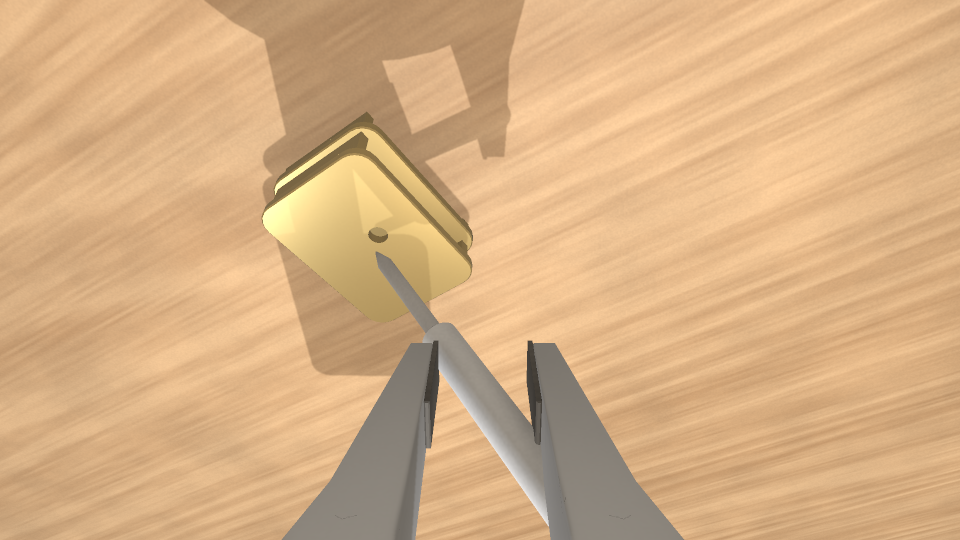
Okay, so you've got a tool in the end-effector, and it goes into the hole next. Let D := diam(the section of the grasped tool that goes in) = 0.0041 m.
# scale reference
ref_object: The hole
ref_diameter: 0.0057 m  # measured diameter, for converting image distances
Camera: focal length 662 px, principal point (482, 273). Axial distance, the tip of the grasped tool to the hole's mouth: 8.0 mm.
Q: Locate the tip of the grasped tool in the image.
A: (376, 252)

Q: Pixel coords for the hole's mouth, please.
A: (378, 235)

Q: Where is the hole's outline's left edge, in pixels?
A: (368, 233)

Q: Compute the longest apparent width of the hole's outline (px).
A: 20 px

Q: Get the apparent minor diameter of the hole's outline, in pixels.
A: 15 px

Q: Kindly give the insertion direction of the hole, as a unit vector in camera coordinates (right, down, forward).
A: [0.00, -0.65, 0.76]

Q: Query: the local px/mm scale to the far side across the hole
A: 2.7

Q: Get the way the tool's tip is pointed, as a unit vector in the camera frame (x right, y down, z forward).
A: [-0.49, -0.54, 0.68]

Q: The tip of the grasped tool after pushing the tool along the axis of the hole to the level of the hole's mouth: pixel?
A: (379, 234)

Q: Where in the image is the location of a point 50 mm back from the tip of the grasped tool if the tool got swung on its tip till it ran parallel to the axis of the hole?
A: (348, 396)

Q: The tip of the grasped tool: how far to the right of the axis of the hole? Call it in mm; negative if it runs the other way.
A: +0.4

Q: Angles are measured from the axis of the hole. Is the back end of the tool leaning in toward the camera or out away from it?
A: toward

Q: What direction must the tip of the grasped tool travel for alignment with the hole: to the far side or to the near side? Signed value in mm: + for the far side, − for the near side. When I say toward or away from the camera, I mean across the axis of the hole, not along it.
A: +0.4

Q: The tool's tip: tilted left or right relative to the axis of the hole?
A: left

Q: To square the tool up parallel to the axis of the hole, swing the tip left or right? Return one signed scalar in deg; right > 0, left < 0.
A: +28.0

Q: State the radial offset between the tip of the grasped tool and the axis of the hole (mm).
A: 0.5 mm
